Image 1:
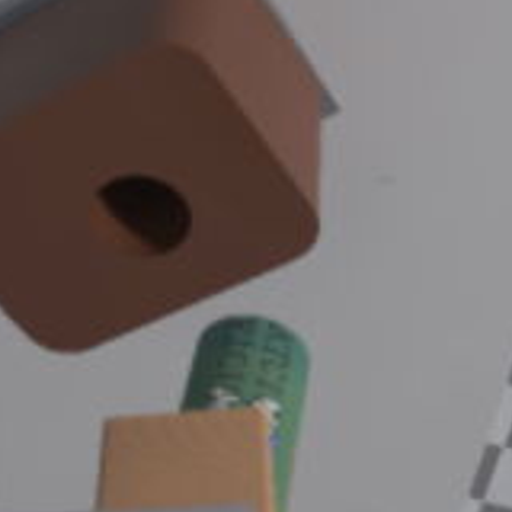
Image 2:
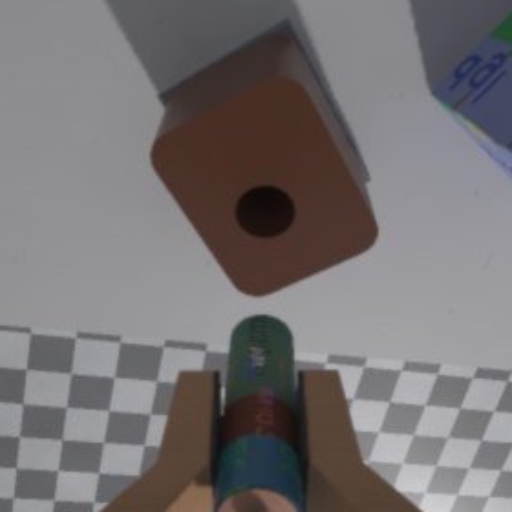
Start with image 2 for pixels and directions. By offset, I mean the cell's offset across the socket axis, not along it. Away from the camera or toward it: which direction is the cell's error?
Away from the camera.
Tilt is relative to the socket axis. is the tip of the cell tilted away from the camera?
yes
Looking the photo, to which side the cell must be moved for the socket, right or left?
Right
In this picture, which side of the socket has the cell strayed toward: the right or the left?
It has strayed toward the left.
